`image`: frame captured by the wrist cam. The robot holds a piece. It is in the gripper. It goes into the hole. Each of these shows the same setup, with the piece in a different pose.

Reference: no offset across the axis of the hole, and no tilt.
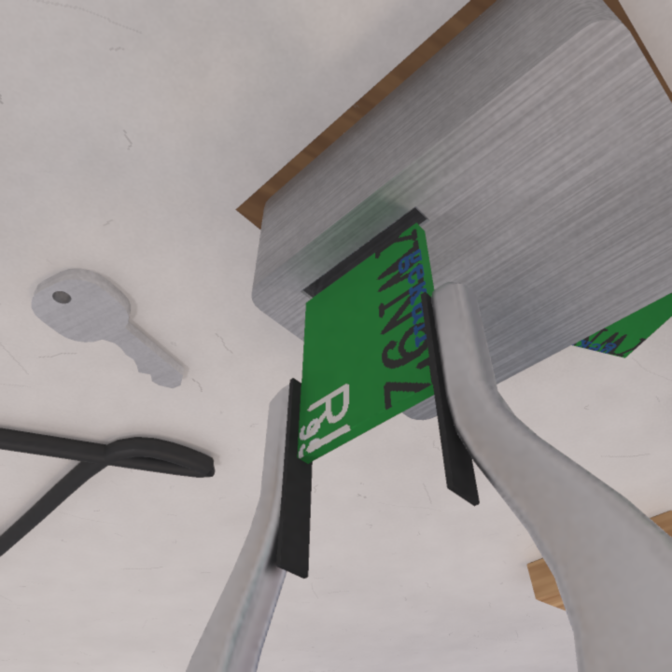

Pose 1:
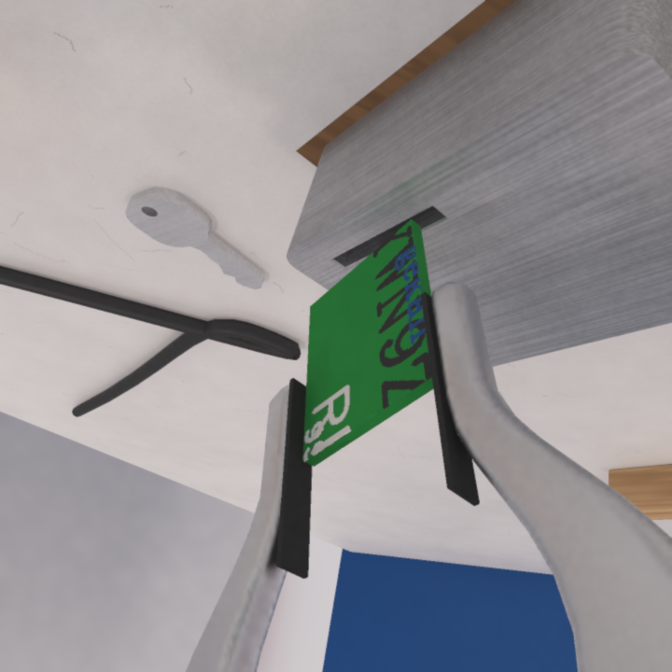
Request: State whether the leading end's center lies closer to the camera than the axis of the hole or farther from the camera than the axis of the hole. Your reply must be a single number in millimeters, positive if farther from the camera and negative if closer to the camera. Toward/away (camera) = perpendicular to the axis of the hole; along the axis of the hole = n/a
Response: 0
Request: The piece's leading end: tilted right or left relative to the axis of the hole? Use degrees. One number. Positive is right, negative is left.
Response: -11
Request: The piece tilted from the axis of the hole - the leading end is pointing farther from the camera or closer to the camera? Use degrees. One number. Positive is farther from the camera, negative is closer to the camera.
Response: +19
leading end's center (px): (362, 267)
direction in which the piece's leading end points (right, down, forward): [0.00, -0.71, 0.71]
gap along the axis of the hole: 6 mm
